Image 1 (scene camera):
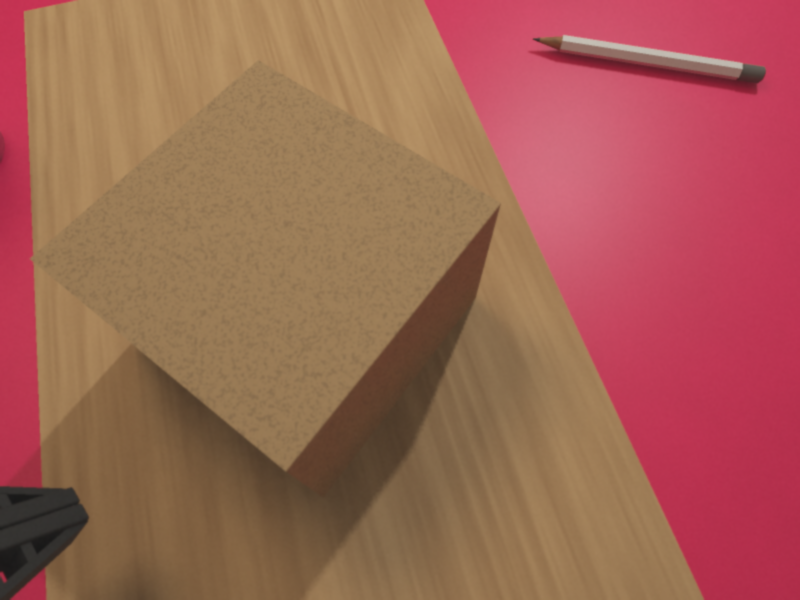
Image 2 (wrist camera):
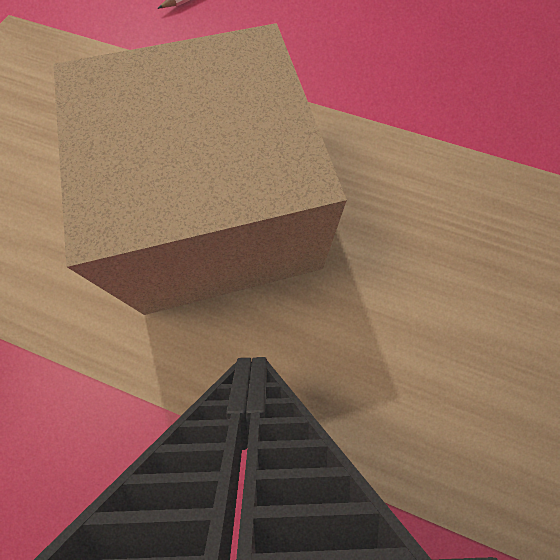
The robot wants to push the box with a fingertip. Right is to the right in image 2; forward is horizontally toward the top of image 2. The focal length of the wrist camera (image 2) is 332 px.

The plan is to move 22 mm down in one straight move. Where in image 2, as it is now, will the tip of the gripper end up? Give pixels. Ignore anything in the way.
(256, 376)

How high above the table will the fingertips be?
17 mm

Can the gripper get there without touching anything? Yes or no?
Yes

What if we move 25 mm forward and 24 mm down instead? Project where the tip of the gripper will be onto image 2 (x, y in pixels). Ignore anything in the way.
(257, 324)

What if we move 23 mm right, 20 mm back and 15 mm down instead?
(307, 425)
